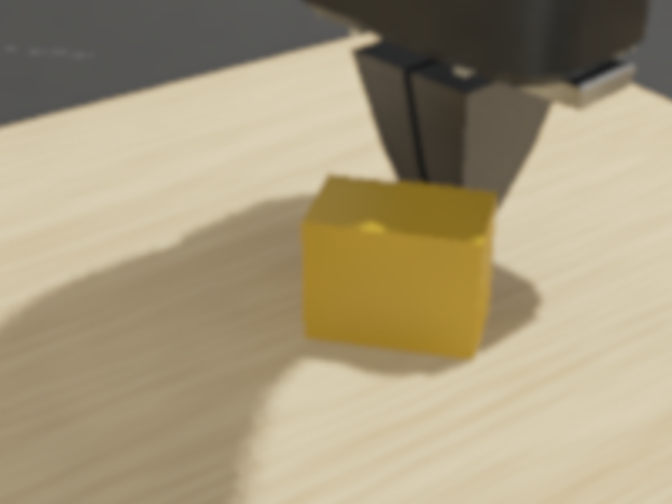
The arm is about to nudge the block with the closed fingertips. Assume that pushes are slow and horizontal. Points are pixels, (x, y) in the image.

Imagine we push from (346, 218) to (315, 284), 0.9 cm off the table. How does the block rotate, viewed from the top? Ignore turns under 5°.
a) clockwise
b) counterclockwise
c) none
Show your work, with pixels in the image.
In the image, it goes mostly down.
The center of mass is at (400, 265). Projected to the push's height, it's at (399, 292).
The push's line passes left of the center of mass.
Pushing down, left of the center of mass, turns it counterclockwise.
Answer: b
